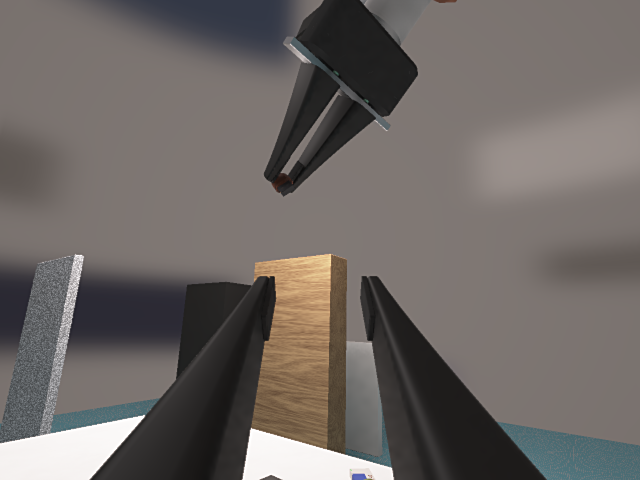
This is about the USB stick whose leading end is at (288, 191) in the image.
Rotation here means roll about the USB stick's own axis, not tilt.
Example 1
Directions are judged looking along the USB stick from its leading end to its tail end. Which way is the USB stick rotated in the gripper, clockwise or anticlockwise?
Clockwise
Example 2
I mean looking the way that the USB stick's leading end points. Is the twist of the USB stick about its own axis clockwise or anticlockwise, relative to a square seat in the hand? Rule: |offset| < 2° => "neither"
Anticlockwise
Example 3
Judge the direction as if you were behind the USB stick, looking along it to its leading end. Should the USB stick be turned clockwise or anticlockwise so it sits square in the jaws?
Clockwise
